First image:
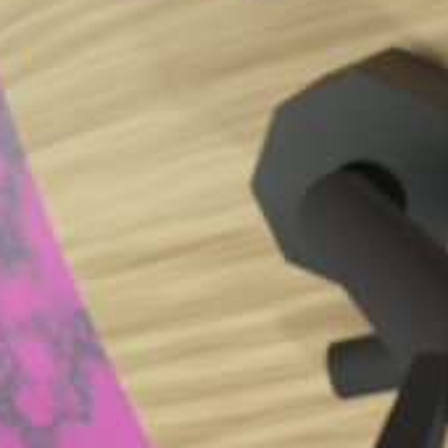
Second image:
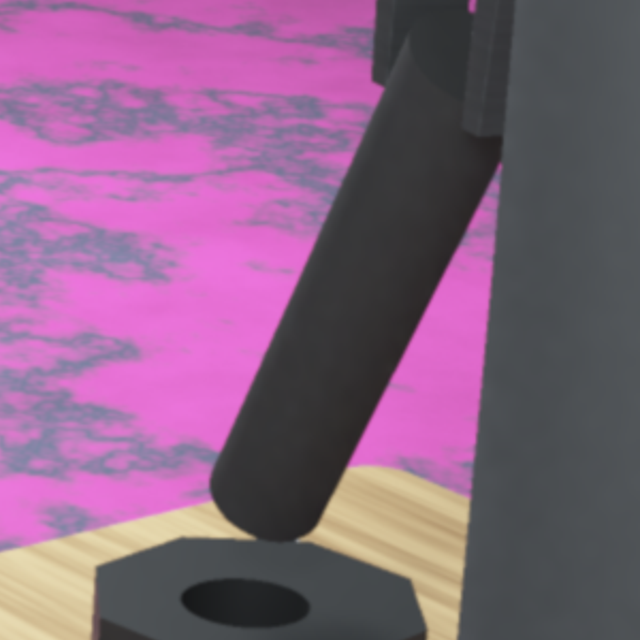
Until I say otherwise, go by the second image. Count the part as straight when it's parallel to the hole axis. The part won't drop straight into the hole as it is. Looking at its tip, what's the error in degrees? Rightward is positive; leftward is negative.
-14°
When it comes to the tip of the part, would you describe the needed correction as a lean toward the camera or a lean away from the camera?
Toward
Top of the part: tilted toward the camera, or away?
Toward
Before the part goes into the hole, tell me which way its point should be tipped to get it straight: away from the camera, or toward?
Toward
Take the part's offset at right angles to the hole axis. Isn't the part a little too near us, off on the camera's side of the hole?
No
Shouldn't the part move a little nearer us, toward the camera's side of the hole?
Yes
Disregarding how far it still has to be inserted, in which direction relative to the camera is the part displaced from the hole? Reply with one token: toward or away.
away
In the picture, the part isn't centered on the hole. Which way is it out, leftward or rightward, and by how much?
Rightward, 2.4 mm
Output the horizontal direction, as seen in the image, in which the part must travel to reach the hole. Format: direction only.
left
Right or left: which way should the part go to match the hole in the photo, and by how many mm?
Left, 2.4 mm
